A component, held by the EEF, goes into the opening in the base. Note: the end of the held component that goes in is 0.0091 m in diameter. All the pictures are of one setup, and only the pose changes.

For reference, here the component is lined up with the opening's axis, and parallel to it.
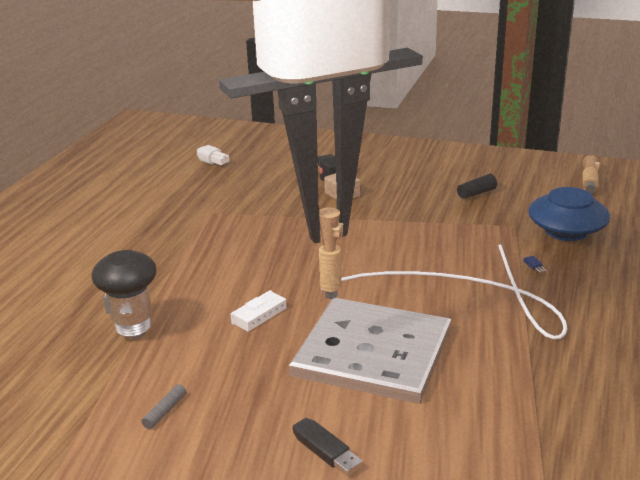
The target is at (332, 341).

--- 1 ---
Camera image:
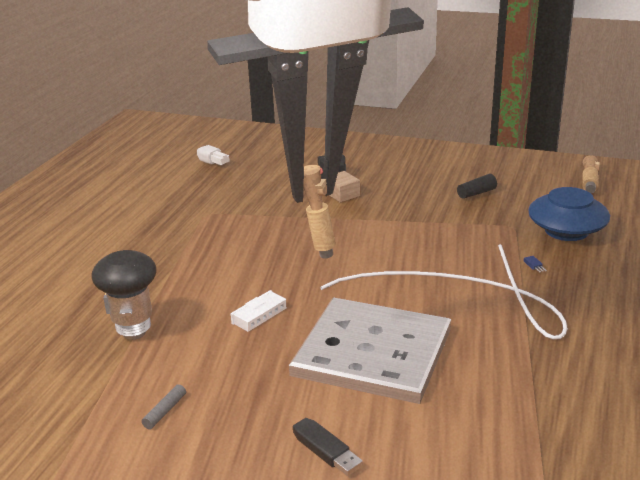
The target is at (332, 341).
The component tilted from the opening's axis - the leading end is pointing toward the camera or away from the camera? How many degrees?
0°
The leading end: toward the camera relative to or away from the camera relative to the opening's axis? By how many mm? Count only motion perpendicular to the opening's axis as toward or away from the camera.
3.2 mm away
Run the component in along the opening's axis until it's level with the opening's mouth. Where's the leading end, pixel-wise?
(329, 338)
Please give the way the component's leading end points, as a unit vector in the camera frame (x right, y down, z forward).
[0.18, 0.85, 0.49]

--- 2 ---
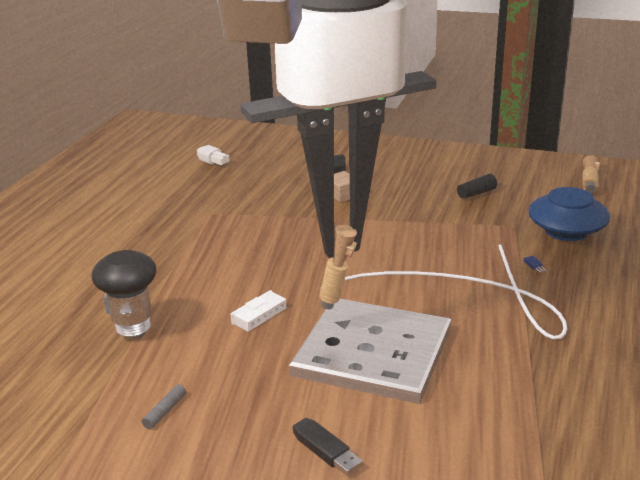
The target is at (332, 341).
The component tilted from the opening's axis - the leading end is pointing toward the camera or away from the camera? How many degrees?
4° away
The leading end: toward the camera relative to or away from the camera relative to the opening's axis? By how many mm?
13.2 mm away
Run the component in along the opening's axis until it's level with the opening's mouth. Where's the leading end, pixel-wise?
(328, 330)
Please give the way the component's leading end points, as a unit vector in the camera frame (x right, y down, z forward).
[-0.19, 0.82, 0.53]

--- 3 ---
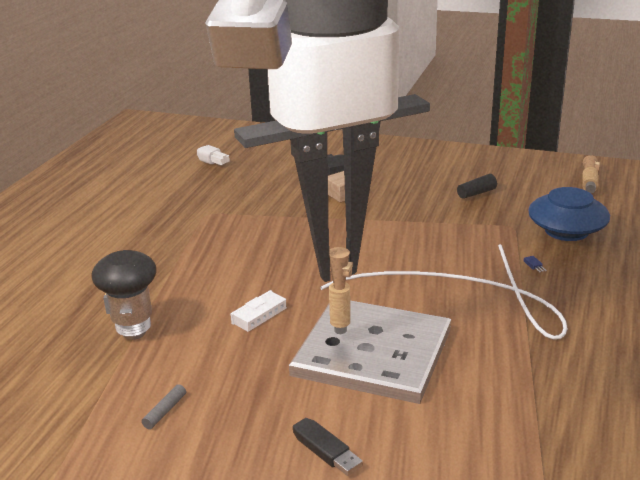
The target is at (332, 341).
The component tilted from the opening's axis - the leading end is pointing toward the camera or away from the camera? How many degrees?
0°
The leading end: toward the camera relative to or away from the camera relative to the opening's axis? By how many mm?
2.6 mm away
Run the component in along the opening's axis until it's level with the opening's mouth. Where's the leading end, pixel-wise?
(340, 339)
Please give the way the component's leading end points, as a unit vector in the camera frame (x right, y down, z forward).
[0.03, 0.87, 0.49]

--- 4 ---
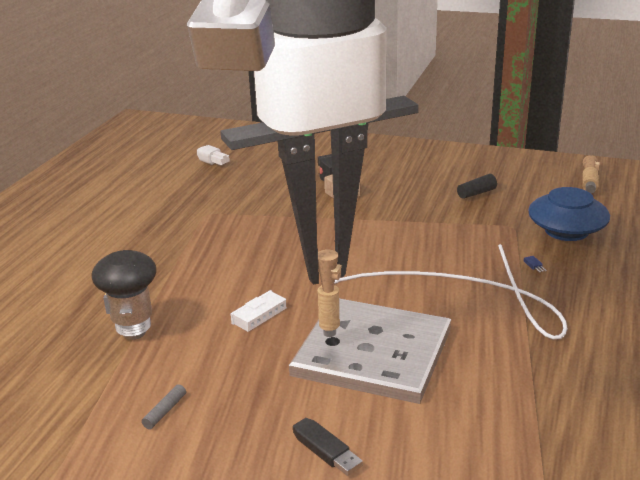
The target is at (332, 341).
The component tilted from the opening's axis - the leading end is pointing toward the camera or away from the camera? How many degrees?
0°
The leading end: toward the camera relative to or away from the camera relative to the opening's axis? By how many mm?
1.5 mm toward
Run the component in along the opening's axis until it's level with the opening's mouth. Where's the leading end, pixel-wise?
(330, 342)
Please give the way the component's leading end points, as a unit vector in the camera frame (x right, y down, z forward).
[0.03, 0.87, 0.49]

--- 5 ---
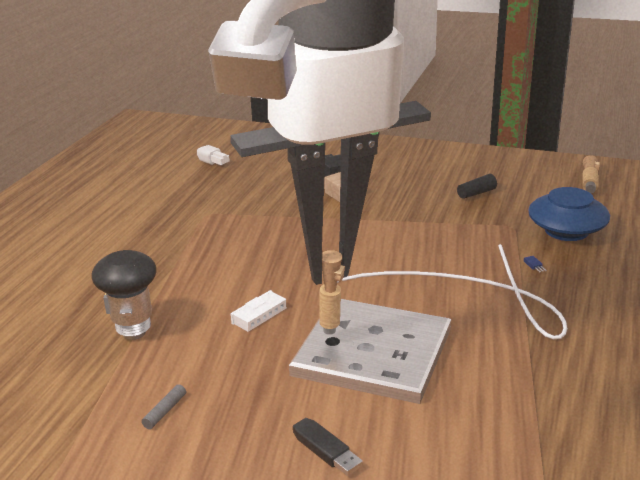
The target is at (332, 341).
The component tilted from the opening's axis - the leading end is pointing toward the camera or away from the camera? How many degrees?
5° away
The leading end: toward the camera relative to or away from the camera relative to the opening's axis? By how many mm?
1.9 mm away
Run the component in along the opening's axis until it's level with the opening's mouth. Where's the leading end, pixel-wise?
(329, 340)
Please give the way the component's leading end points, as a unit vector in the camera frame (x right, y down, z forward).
[-0.01, 0.83, 0.56]

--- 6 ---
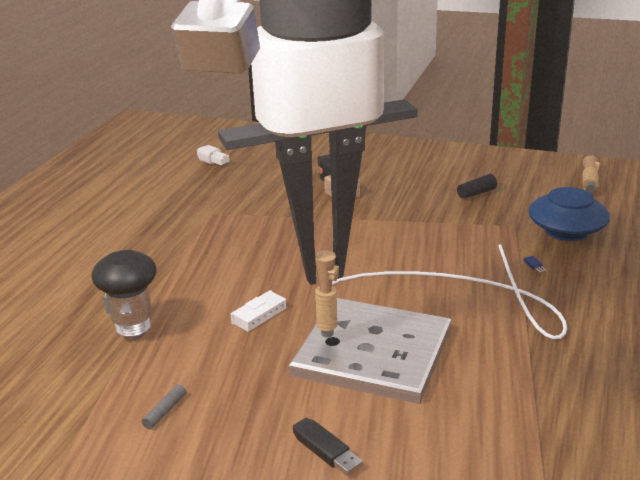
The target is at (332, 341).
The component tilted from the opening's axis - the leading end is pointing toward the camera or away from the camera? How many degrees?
0°
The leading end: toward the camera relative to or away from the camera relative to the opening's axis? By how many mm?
1.5 mm away
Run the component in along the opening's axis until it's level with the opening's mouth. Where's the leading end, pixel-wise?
(327, 340)
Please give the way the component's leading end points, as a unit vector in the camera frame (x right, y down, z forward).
[0.03, 0.87, 0.49]

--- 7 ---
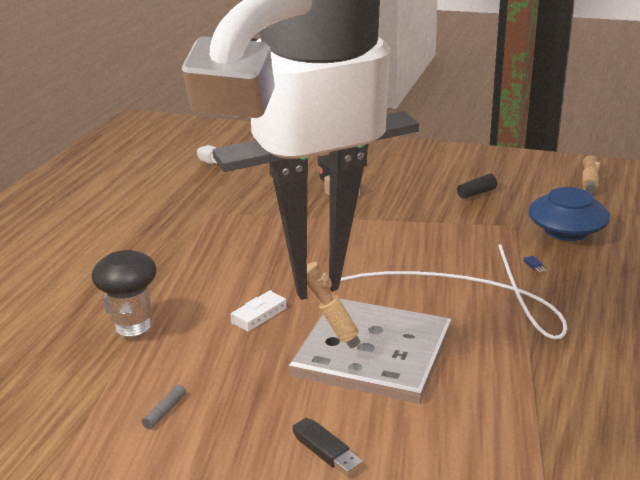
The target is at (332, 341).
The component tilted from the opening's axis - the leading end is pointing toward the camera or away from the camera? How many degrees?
9° toward
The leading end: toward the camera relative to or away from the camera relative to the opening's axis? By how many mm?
20.4 mm toward
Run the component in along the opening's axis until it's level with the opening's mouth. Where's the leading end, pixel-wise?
(355, 359)
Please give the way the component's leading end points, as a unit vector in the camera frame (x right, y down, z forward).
[0.50, 0.82, 0.30]
